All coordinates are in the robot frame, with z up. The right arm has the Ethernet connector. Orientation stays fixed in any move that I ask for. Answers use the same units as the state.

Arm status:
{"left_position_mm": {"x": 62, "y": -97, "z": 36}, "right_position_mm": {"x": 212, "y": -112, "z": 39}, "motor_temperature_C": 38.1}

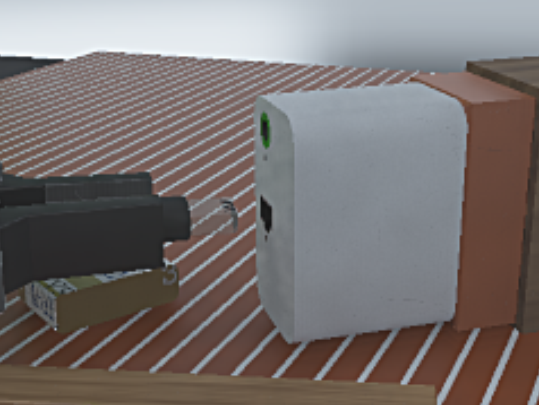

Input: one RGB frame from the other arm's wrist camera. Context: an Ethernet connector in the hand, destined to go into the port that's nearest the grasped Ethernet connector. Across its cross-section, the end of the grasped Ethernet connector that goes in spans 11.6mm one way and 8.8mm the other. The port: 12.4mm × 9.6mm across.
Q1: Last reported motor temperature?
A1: 38.1 C
